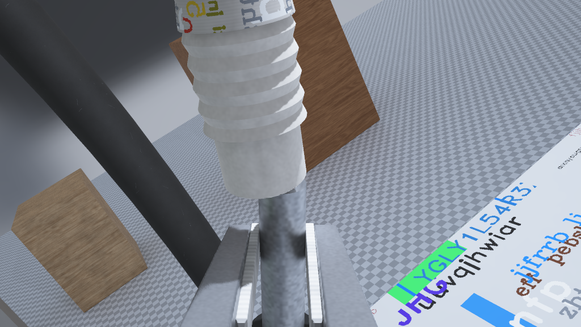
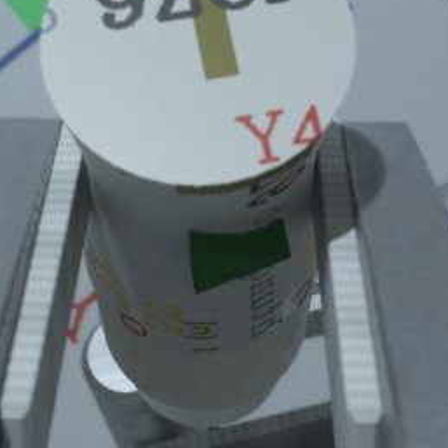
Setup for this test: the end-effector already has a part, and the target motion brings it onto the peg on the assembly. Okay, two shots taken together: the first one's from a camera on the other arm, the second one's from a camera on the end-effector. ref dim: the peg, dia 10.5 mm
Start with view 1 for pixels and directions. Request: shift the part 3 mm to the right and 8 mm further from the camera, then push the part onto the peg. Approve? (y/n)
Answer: No. Tilt the part's tail end 8° to the right and 5° further from the camera, pivoting on its leading end. Then make that move, and slide it straight on.
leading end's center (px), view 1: (265, 177)
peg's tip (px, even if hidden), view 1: (282, 179)
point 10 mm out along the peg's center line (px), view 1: (281, 135)
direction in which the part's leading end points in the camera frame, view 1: [0.13, 0.88, 0.46]
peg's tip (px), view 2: (129, 351)
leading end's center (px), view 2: (205, 345)
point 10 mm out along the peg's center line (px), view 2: (113, 309)
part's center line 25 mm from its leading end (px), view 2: (203, 257)
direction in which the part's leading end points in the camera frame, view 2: [0.00, 0.54, 0.84]
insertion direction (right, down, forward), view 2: [0.11, 0.63, 0.77]
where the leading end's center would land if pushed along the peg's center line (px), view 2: (210, 361)
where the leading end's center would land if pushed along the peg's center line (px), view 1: (266, 196)
